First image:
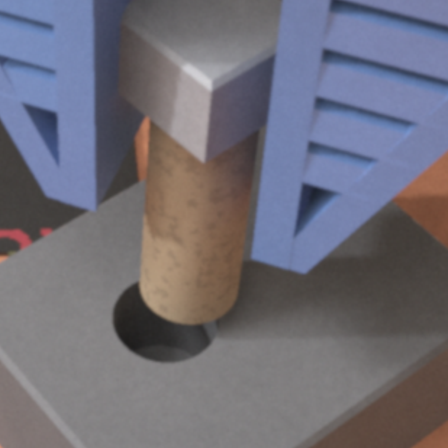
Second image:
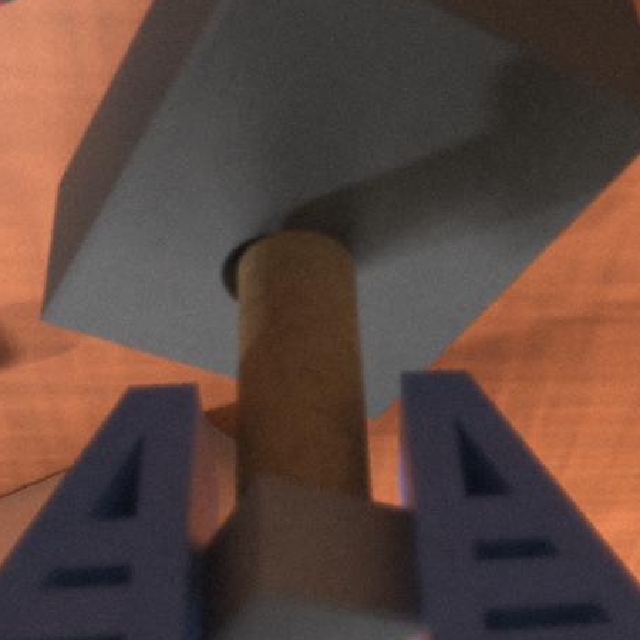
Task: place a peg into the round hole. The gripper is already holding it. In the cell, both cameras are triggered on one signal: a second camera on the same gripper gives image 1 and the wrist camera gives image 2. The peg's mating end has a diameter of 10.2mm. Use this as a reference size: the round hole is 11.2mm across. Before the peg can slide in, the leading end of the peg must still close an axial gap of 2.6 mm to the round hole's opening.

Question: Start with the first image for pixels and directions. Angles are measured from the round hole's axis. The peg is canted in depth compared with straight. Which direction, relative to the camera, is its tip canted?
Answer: Toward the camera
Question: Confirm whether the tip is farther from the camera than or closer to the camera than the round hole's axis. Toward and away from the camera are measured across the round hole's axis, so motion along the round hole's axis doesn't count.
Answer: Farther
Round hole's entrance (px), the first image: (165, 318)
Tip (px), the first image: (188, 285)
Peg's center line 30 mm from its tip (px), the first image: (209, 69)
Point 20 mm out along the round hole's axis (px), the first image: (174, 191)
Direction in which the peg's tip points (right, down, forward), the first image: [-0.02, 0.70, 0.72]
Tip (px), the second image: (297, 273)
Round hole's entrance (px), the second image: (283, 275)
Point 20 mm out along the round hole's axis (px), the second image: (288, 457)
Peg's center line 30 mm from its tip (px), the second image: (306, 571)
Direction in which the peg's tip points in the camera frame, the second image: [-0.10, -0.79, 0.61]
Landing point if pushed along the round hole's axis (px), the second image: (296, 252)
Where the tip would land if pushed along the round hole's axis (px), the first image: (187, 300)
